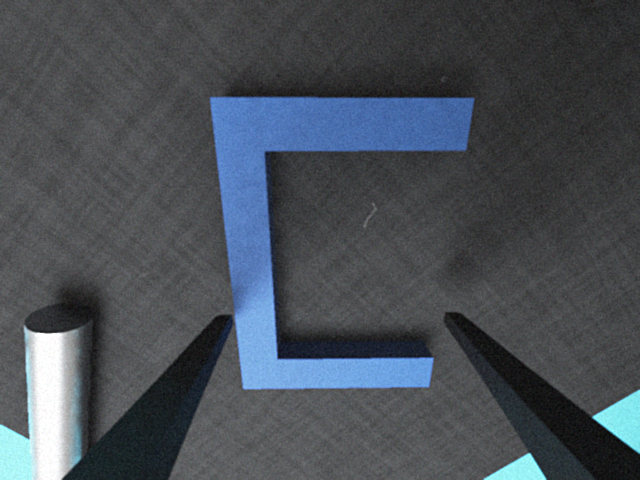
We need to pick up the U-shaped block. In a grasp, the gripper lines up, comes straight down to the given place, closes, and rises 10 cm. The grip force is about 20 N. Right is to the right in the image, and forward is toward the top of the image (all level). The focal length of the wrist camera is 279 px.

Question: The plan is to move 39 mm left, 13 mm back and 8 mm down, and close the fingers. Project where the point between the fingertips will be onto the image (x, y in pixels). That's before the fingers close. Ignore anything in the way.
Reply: [261, 330]

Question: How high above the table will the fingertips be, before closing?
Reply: 9 mm

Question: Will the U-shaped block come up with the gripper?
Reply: Yes.
